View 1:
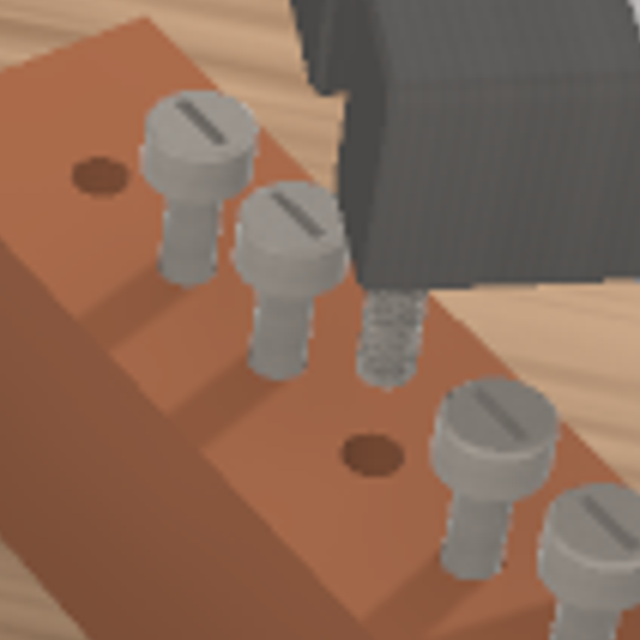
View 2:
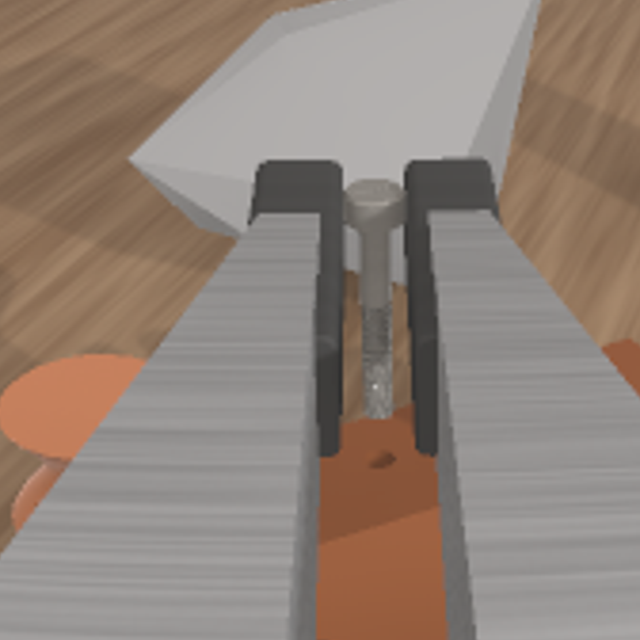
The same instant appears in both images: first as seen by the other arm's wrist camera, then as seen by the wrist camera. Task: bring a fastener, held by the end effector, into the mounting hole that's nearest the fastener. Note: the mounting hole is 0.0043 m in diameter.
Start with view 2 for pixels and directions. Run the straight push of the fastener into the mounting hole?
Yes. It's lined up and straight, so slide it straight in.
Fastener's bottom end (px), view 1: [385, 369]
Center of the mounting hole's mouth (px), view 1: [372, 455]
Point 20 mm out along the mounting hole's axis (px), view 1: [410, 219]
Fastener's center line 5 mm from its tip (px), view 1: [394, 310]
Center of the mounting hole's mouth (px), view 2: [379, 459]
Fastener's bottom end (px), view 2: [378, 412]
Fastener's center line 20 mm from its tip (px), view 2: [375, 278]
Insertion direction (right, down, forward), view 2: [0.00, 0.95, 0.31]
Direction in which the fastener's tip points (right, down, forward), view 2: [0.00, 0.95, 0.30]
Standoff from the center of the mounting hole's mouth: 8 mm
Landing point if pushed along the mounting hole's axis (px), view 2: [379, 458]
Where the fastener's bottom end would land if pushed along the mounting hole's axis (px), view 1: [371, 454]
